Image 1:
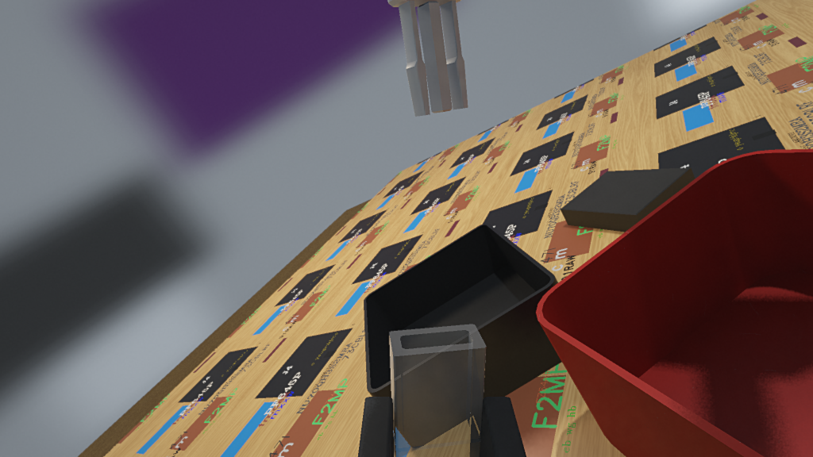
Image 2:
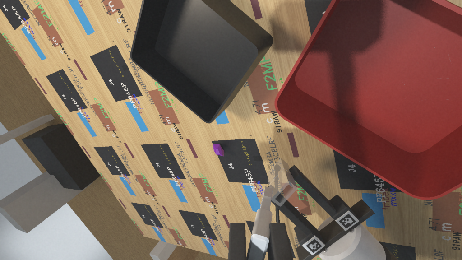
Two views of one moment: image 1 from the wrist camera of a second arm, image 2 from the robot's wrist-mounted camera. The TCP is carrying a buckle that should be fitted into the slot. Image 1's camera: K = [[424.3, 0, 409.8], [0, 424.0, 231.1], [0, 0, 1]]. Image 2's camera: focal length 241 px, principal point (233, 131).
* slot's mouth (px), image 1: (436, 339)
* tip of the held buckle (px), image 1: (442, 112)
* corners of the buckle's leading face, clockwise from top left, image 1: (414, 116), (456, 109), (468, 107), (425, 115)
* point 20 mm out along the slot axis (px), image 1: (436, 270)
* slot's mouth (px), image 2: (284, 193)
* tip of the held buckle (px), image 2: (266, 197)
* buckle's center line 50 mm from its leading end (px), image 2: (256, 254)
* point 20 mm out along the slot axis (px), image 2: (287, 205)
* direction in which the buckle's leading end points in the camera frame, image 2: [0.22, -0.27, 0.94]
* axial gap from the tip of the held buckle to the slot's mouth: 55.8 mm
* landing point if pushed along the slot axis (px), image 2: (263, 167)
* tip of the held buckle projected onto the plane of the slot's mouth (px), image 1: (440, 286)
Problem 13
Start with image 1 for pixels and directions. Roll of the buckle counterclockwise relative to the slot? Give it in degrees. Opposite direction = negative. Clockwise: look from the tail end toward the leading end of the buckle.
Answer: 28
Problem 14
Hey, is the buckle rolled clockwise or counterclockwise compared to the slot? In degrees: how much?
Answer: counterclockwise, 28 degrees
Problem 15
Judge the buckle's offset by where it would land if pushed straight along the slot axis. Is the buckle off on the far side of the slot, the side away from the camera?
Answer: Yes
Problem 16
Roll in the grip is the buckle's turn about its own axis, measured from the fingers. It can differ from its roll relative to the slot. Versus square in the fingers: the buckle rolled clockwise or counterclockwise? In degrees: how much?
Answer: clockwise, 11 degrees
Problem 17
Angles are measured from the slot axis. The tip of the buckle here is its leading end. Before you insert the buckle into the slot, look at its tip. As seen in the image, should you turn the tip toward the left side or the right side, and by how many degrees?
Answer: The left side, 8 degrees
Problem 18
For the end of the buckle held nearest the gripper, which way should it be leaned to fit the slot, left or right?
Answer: right
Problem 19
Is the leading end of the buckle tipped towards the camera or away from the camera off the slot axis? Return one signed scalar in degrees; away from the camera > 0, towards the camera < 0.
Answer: -3
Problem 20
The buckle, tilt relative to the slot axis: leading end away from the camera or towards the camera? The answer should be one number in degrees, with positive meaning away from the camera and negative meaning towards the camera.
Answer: -3
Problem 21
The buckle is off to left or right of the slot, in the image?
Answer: Right
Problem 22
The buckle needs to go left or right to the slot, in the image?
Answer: Left
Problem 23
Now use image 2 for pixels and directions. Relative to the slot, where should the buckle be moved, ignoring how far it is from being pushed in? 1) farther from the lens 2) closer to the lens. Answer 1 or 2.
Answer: 1
